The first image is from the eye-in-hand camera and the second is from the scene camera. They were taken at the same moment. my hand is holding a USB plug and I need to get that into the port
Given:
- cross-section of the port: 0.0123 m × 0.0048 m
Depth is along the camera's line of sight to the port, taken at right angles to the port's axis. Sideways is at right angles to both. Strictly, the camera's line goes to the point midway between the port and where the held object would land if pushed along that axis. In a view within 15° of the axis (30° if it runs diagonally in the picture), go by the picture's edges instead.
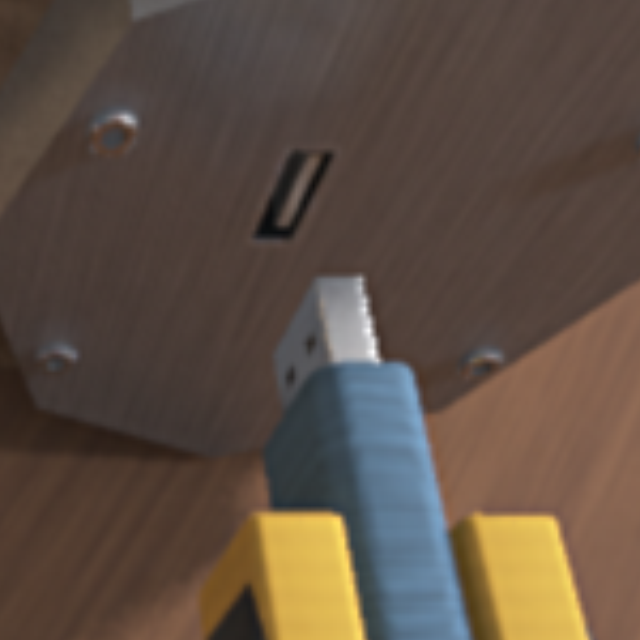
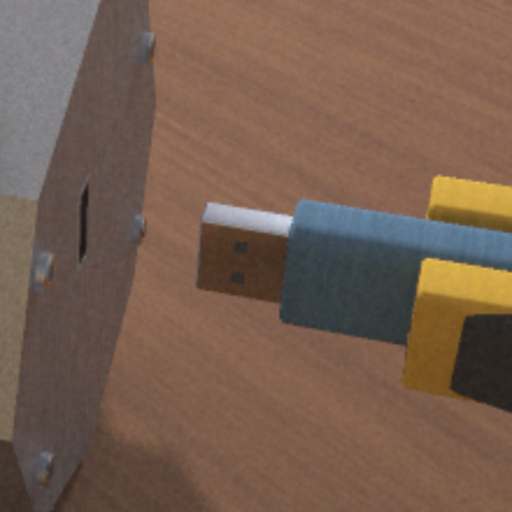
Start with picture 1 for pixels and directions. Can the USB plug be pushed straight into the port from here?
Yes. It's lined up and straight, so push it straight in.
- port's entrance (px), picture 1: x=291, y=197
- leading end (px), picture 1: x=314, y=316
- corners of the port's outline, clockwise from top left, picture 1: x=290, y=149, x=336, y=150, x=291, y=240, x=250, y=239
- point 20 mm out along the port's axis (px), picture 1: x=318, y=343
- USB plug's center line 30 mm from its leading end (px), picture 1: x=361, y=571
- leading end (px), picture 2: x=200, y=245
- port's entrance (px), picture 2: x=83, y=225
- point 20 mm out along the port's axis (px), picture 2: x=225, y=250
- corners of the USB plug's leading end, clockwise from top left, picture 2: x=206, y=200, x=201, y=269, x=194, y=289, x=200, y=220
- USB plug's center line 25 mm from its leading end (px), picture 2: x=386, y=278
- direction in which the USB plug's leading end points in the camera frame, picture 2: [-0.95, -0.16, 0.25]
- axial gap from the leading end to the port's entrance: 16.6 mm
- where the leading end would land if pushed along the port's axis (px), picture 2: x=83, y=225
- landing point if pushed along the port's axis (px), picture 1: x=291, y=197
